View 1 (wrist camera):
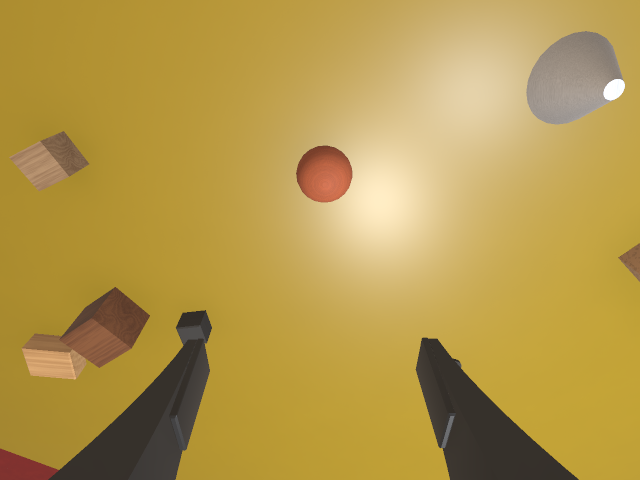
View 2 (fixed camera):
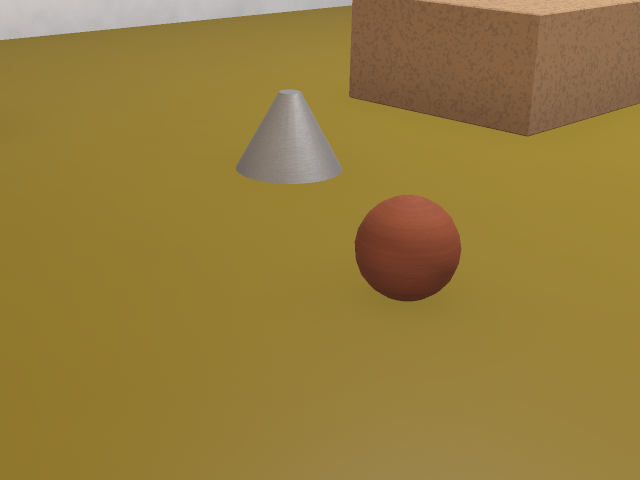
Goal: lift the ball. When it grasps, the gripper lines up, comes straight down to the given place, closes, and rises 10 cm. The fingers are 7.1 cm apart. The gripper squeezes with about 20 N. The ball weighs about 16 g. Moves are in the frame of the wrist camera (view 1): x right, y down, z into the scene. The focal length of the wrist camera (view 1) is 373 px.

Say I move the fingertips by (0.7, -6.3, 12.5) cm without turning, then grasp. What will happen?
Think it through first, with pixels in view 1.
Open fingertips: (274, 203) and (380, 204)
Their height above the table: 2.5 cm
Way in: clear.
The fingers overlap it by 0.9 cm from their tips.
They meet a corner or a slope.
That's too steep for friction to hold.
Answer: It slips out as the fingers close.

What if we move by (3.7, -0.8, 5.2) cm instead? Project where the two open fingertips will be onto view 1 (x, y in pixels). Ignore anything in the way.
(317, 303) and (466, 303)

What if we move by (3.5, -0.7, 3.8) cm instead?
(313, 311) and (474, 311)

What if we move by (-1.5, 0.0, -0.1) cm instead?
(159, 355) and (373, 354)
